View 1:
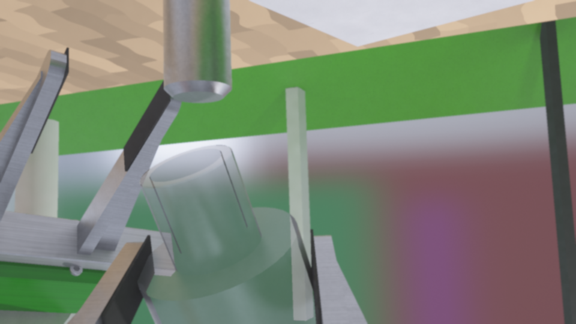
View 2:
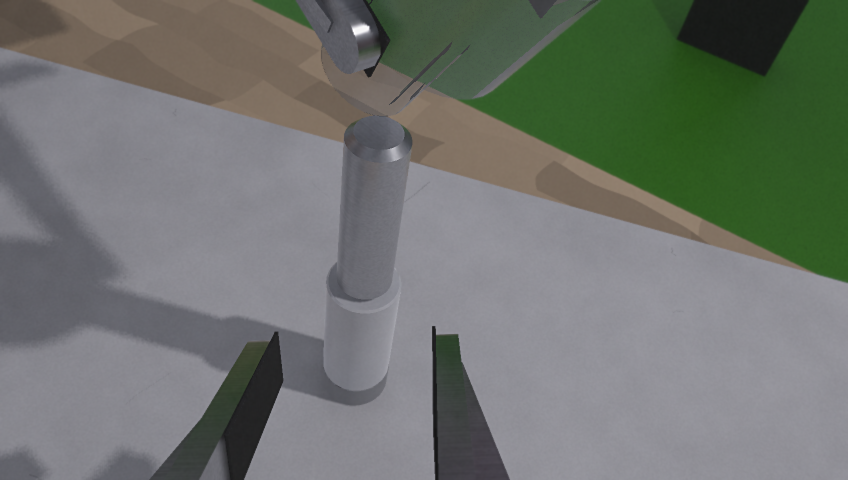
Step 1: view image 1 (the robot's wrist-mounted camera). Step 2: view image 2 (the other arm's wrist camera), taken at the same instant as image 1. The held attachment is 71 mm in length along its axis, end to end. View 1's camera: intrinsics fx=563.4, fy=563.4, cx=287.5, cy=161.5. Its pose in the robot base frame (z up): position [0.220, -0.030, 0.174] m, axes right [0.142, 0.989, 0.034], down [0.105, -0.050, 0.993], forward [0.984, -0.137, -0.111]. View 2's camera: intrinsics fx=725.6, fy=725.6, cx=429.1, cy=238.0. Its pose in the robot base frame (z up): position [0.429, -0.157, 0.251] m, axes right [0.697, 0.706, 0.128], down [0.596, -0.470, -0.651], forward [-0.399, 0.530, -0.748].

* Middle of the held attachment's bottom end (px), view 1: (185, 164)
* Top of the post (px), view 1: (198, 97)
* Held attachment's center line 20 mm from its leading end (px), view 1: (214, 241)
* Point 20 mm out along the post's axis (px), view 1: (199, 184)
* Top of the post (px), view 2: (379, 132)
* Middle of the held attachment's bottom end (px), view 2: (367, 71)
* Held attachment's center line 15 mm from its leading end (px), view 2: (406, 28)
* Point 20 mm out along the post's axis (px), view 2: (386, 57)
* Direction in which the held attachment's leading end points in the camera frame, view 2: [-0.57, 0.37, 0.73]
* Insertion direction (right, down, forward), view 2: [-0.13, 0.65, 0.75]
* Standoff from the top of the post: 16 mm
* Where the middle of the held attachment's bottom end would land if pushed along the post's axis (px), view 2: (362, 129)
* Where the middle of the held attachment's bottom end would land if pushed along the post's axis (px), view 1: (184, 95)

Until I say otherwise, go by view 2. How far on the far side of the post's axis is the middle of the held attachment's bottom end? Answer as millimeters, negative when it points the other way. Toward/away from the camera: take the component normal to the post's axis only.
1

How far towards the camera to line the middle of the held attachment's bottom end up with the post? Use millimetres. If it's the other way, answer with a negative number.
1

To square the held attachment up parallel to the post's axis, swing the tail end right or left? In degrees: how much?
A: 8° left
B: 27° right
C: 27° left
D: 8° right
C

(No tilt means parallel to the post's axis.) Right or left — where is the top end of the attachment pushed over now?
It is pushed over to the right.

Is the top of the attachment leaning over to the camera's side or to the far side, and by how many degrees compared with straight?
To the camera's side, 13 degrees.

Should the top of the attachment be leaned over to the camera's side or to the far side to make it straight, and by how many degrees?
To the far side, 13 degrees.
